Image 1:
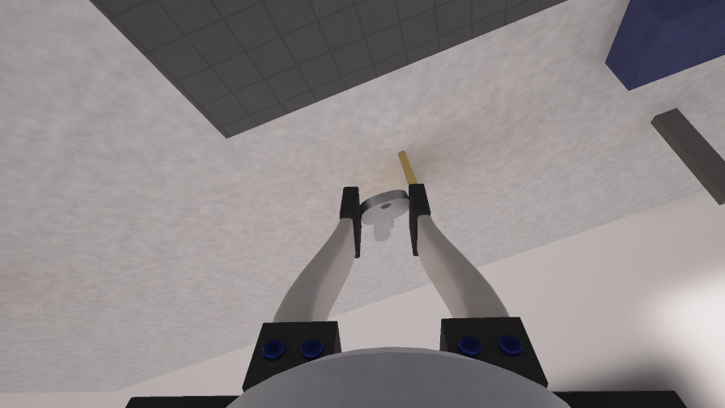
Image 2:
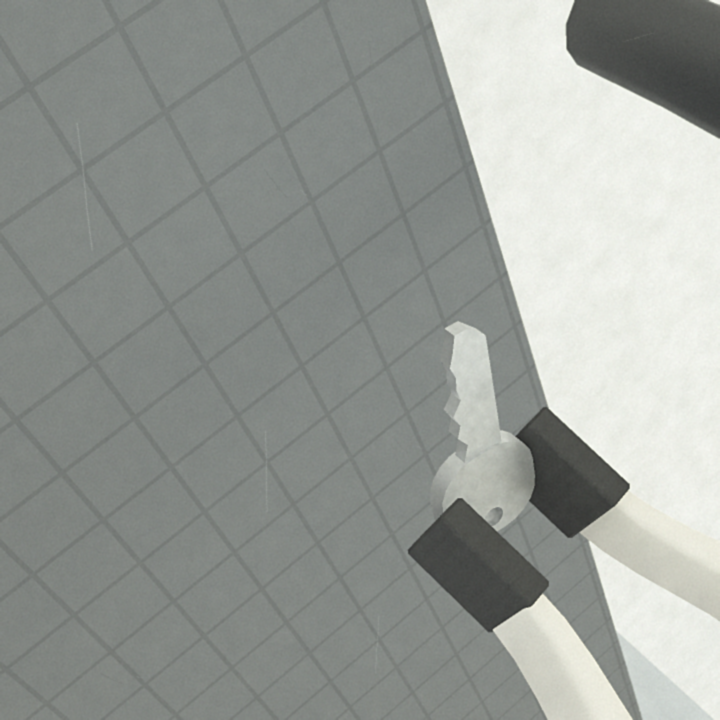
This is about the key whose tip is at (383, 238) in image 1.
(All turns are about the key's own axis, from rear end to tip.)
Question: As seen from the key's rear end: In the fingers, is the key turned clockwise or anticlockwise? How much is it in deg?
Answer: 16° anticlockwise

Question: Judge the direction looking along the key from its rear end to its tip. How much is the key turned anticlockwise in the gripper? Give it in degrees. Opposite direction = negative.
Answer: 16

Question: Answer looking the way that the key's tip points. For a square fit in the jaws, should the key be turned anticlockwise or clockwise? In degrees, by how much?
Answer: 16° clockwise

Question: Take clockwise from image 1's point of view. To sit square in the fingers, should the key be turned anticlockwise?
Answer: No
